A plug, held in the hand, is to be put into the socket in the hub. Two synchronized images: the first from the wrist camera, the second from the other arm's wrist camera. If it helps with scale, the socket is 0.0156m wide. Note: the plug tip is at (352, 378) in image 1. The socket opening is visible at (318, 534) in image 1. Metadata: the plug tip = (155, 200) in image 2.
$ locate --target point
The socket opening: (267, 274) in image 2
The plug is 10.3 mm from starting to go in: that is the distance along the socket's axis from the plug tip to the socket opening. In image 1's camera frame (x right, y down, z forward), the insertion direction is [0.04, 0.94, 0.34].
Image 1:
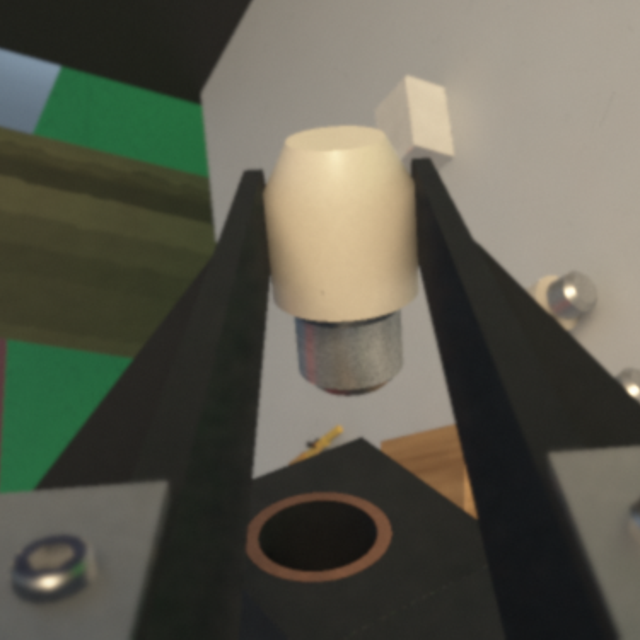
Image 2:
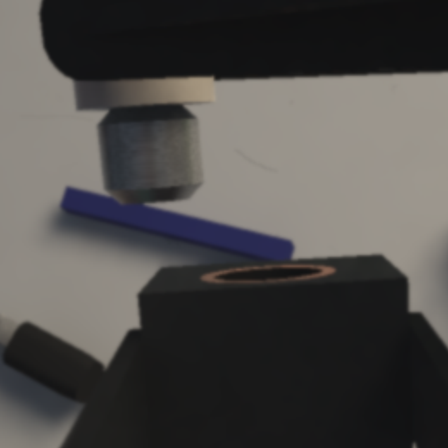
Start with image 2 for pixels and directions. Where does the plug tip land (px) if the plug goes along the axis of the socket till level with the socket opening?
(161, 267)

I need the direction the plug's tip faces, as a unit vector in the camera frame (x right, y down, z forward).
[0.07, 0.96, 0.26]

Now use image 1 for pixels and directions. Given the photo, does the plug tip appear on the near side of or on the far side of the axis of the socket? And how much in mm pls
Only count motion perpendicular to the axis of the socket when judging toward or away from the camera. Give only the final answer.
far side, 23.1 mm

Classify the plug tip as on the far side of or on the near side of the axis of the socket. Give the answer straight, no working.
far side

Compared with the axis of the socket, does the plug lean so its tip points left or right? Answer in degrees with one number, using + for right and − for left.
+1

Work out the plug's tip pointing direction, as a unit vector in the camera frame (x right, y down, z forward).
[0.06, 0.94, 0.34]

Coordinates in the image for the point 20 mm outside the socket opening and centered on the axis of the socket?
(309, 397)

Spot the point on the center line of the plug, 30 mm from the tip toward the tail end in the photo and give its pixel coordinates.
(338, 184)

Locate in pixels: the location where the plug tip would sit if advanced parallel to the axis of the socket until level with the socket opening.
(355, 439)

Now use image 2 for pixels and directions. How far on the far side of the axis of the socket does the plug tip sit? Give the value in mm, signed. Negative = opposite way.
+18.0

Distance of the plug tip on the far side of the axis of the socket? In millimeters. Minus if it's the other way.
+18.0
